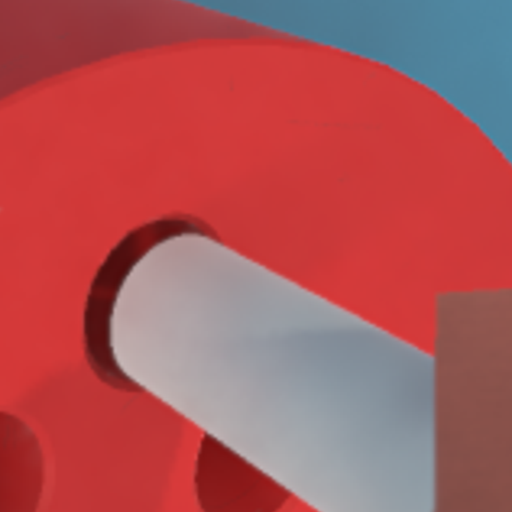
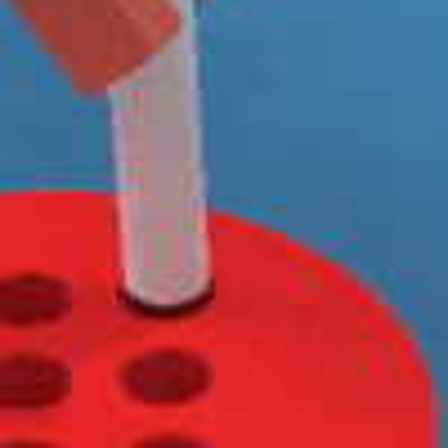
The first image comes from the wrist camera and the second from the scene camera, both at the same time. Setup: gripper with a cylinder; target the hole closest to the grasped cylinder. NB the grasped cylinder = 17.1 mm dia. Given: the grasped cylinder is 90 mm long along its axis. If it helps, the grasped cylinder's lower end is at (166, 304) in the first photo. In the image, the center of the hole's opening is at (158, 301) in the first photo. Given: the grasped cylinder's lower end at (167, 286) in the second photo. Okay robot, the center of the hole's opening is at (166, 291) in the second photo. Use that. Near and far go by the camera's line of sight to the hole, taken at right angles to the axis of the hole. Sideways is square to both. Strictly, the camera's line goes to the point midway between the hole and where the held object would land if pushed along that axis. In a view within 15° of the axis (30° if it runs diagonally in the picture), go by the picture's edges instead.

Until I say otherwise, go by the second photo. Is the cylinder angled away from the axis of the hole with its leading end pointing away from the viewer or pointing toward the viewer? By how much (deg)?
0°

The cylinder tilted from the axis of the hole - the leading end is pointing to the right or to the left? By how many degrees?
0°

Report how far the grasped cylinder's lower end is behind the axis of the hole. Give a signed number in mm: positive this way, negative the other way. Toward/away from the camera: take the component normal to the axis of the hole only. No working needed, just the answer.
-0.4
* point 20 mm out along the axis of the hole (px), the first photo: (251, 358)
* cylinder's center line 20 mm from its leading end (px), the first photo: (261, 362)
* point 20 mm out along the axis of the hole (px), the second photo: (160, 207)
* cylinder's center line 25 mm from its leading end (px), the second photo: (160, 182)
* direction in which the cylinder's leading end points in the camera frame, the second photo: [0.02, 0.68, 0.73]
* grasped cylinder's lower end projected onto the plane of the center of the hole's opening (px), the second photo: (168, 291)
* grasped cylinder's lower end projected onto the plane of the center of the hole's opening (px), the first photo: (161, 300)
